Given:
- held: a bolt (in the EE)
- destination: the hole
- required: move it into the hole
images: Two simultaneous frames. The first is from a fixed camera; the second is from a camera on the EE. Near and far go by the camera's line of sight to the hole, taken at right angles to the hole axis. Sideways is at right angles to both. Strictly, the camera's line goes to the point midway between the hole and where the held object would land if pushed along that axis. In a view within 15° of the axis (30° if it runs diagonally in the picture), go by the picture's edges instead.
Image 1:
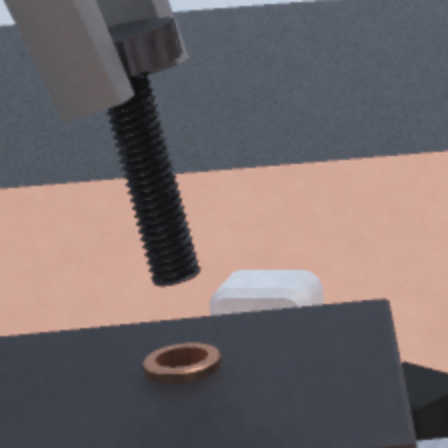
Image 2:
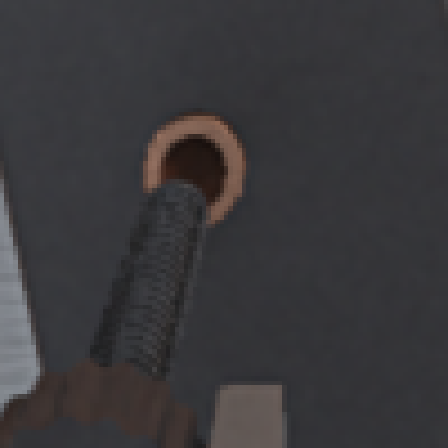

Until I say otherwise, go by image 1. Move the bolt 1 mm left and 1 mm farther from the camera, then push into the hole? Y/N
No. Tilt the bolt's rear end 8 degrees right and 2 degrees closer to the camera, pivoting on its leading end. Then make that move, and guide it straight in.

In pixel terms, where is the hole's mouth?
[181, 357]

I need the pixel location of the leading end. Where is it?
[177, 277]

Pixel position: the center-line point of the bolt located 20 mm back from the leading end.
[151, 180]

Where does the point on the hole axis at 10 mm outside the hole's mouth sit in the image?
[176, 309]

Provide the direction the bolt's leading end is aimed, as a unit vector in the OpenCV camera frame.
[0.22, 0.95, 0.21]

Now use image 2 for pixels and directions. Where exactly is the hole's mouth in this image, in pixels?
[193, 173]

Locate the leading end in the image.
[174, 216]

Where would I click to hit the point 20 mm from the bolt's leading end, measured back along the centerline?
[143, 323]

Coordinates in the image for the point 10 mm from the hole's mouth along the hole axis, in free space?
[179, 203]

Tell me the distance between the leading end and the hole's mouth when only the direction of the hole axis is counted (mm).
17

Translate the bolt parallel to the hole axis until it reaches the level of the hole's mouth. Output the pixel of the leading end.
[197, 164]

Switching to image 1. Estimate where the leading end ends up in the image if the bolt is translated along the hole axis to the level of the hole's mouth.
[185, 358]

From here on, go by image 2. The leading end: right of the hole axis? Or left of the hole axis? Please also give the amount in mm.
0 mm

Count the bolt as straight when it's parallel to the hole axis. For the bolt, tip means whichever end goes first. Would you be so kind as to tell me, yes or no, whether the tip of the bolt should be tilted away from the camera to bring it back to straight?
Yes

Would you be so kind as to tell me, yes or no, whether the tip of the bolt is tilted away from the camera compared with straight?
No
